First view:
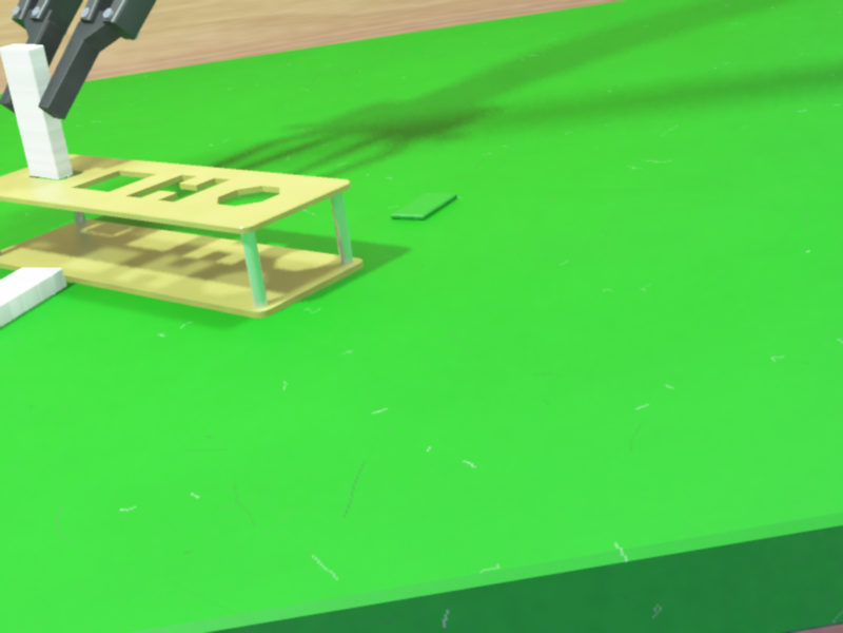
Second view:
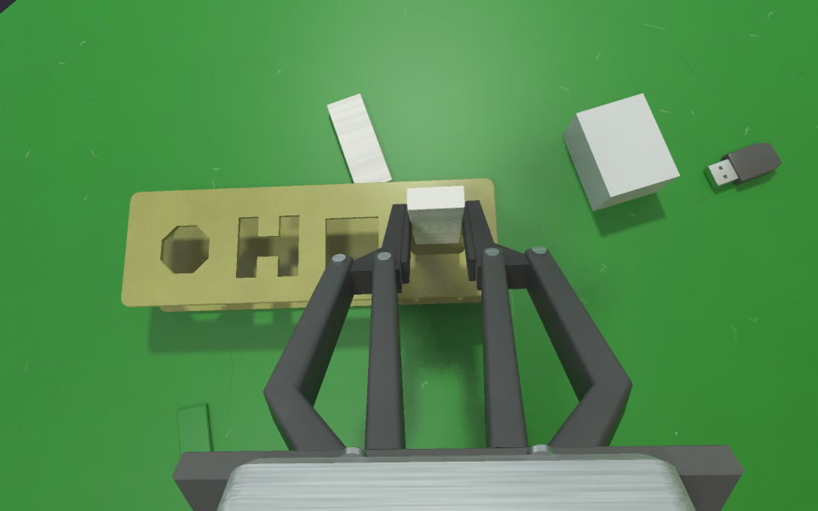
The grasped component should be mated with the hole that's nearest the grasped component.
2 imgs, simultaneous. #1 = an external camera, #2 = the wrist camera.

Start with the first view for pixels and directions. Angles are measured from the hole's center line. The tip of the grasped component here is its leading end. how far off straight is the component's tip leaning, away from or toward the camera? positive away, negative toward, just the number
+2°

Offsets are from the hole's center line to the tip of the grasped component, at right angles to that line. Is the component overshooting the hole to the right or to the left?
left

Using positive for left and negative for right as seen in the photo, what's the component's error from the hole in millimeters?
+1.8 mm

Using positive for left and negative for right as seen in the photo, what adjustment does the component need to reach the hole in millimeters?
-1.8 mm

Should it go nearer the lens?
No

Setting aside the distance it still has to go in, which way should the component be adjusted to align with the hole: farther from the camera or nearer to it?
Farther
